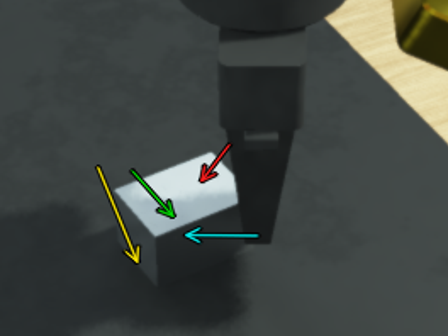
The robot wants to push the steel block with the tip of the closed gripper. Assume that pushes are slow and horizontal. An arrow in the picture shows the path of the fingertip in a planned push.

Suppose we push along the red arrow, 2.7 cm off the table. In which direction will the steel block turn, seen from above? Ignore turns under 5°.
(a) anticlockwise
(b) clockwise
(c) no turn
c
